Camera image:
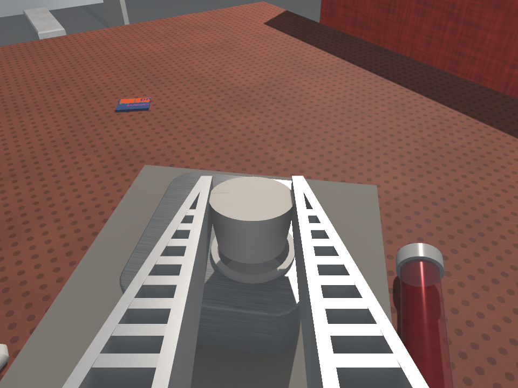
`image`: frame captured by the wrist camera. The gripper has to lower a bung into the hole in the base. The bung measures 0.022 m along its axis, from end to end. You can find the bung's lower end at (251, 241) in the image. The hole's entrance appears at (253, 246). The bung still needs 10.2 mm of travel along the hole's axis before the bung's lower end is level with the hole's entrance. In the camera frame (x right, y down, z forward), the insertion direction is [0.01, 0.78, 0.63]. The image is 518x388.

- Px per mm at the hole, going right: 2.2

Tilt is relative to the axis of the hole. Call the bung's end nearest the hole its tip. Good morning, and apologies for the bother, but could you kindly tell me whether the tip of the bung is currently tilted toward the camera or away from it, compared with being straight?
Toward

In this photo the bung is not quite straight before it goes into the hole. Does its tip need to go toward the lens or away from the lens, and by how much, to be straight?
Away from the lens, 8°
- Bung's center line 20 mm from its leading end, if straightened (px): (250, 205)
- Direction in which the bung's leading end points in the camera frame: [-0.02, 0.86, 0.51]

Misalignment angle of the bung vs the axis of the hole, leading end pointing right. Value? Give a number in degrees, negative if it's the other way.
-2

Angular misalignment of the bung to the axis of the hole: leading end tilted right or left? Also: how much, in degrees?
Left, 2 degrees

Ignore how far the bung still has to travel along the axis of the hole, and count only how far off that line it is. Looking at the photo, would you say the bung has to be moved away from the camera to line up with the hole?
Yes
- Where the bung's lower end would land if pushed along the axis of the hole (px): (251, 257)
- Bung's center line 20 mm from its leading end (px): (251, 201)
